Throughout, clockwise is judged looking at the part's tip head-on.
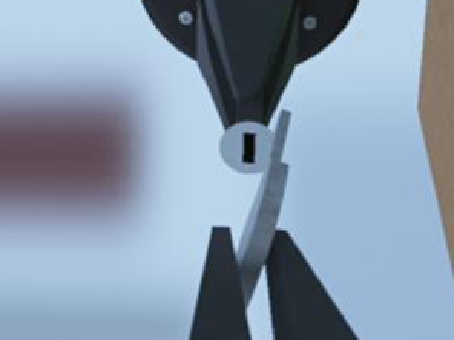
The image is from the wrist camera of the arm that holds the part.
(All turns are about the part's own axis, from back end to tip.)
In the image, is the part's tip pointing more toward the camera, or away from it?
away
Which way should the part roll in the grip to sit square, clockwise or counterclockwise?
clockwise
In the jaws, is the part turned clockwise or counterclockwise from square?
counterclockwise
